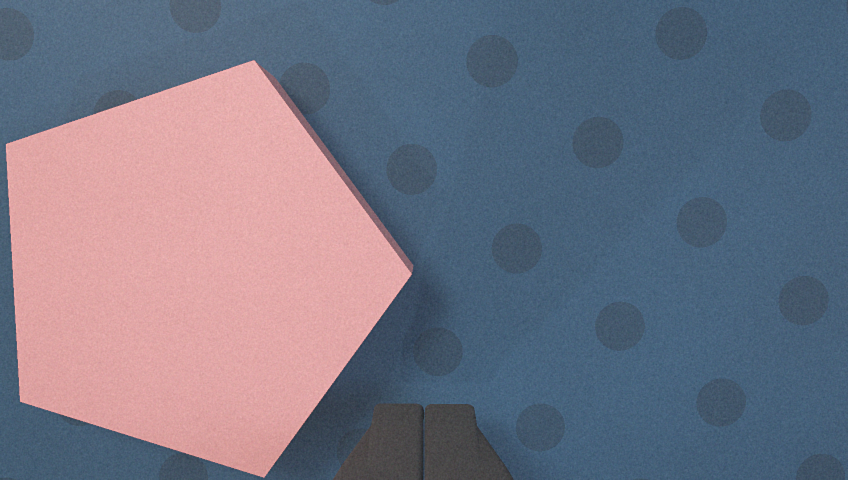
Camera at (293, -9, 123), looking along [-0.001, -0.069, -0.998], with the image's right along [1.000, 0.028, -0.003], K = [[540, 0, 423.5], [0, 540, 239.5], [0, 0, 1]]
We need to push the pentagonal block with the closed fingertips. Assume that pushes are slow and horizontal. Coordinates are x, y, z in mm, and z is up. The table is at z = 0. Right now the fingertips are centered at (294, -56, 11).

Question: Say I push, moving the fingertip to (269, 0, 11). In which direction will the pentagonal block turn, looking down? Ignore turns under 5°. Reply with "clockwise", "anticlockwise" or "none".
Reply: anticlockwise
